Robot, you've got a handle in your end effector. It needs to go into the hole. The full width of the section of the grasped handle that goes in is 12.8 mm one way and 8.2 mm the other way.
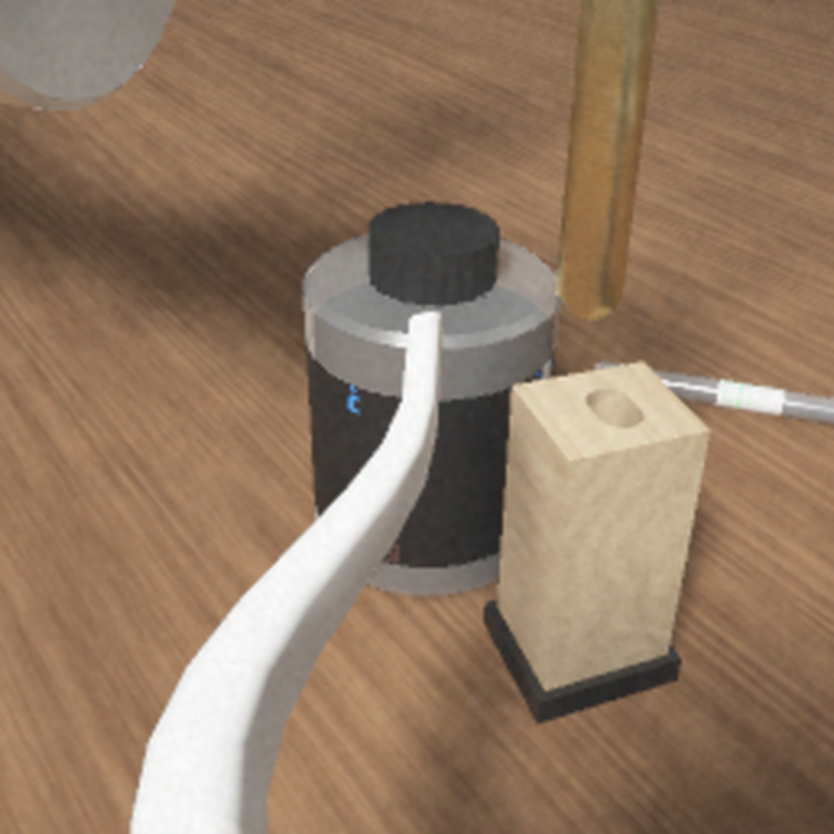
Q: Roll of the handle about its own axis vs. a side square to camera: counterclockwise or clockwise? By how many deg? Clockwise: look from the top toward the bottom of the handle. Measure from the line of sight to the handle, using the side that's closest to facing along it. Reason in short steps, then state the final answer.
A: Across its bottom, its midline runs from [568, 306] to [605, 317]
Square to the camera, that would run from [566, 309] to [607, 314]
So it's rolled about 21° clockwise
=> Clockwise, 21°
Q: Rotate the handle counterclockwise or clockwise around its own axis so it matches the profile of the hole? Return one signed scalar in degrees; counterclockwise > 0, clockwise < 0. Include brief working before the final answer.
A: Across its bottom, its midline runs from [568, 306] to [605, 317]
Matched to the hole, that would run from [577, 302] to [596, 321]
So it's rolled about 40° counterclockwise
=> -40
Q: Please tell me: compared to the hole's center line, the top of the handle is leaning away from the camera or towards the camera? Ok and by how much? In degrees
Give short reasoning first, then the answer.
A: Bottom at [586, 311]
50 mm back along its center line: [615, 42]
If it were straight, that would be at [615, 42]
The difference has a component of 0.0 px away from the camera
At about 1.55 px/mm, that's 0.0 / 1.55 = 0.0 mm
Its top leans asin(0.0 / 50) = 0° that way
=> 0°
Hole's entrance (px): [614, 408]
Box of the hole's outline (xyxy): [585, 389, 643, 427]
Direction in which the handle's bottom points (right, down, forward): [-0.05, 0.85, 0.52]
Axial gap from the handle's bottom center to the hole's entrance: 19.5 mm
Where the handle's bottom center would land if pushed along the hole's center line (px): [577, 398]
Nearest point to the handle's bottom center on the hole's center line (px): [625, 320]
